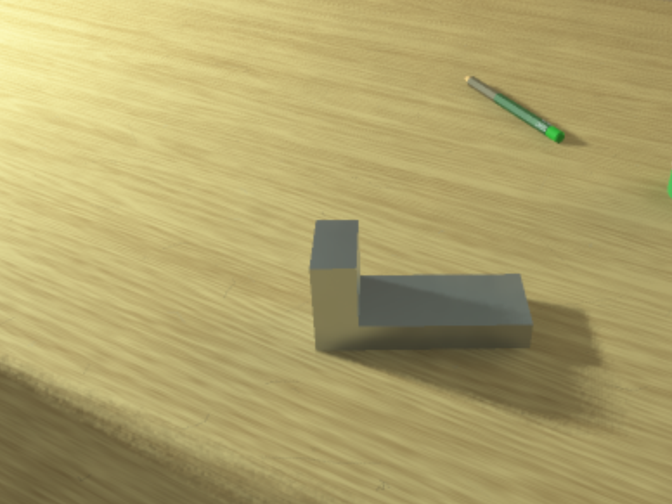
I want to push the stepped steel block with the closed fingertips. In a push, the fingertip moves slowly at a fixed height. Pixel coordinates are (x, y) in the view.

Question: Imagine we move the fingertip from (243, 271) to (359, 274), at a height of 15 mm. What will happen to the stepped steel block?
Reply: It slides, and turns clockwise by about 10° (seen from above).
